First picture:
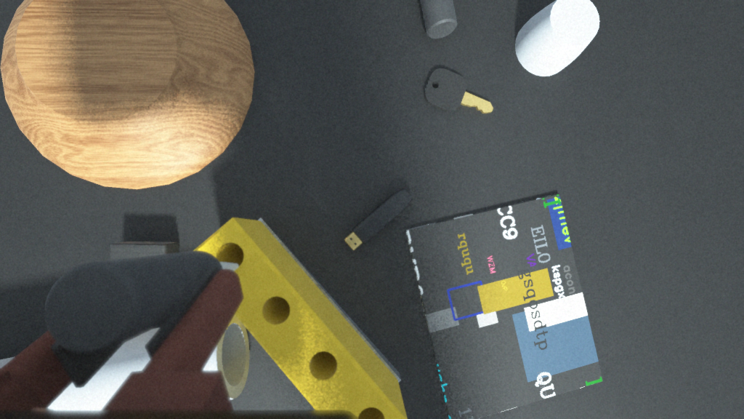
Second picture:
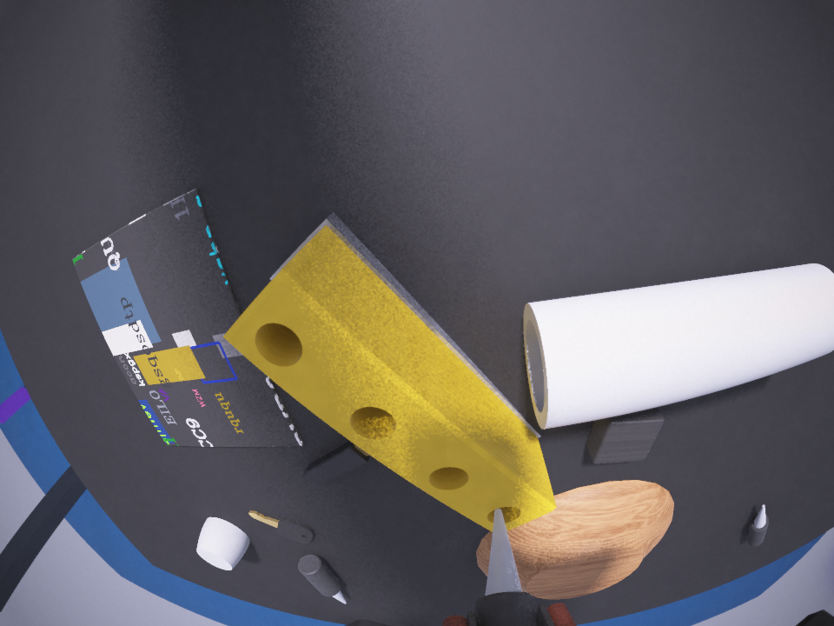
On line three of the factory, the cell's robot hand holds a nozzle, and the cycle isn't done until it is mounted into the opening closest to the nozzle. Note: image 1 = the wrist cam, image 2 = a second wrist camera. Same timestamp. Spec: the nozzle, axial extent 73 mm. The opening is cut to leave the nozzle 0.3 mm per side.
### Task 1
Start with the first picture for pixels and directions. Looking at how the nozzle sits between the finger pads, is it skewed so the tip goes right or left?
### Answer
Left

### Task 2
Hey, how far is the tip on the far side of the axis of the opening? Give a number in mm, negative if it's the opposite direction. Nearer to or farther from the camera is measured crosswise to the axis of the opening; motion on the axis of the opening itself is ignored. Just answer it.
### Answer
-1.9

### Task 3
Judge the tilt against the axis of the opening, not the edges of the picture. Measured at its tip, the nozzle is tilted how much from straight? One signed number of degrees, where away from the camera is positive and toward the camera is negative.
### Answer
+2°

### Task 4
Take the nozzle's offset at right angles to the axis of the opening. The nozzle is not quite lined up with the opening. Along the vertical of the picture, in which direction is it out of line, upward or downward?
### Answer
Downward
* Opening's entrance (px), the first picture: (230, 256)
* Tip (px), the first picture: (236, 266)
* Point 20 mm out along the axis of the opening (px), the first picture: (205, 260)
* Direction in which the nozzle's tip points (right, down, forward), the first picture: [-0.07, 0.08, 0.99]
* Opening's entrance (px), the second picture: (504, 515)
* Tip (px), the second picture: (498, 510)
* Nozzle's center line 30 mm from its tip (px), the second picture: (503, 592)
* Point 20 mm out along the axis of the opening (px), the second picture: (510, 566)
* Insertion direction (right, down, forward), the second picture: [0.03, -0.47, 0.88]
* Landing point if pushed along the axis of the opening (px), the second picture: (497, 509)
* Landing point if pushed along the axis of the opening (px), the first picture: (236, 266)
